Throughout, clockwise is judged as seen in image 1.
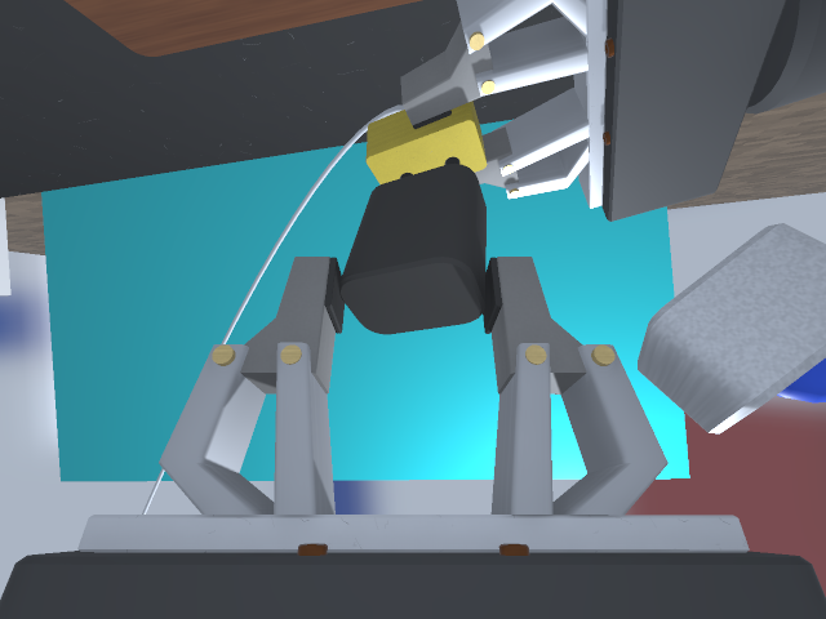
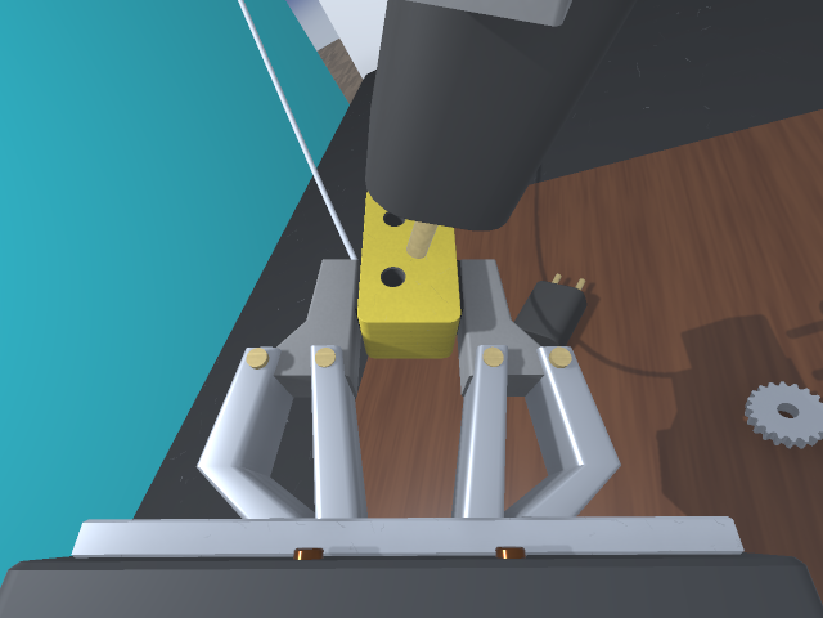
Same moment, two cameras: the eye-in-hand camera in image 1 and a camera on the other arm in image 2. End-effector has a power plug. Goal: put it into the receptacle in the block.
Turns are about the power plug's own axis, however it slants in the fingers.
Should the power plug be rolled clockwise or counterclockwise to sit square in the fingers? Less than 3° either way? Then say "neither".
clockwise
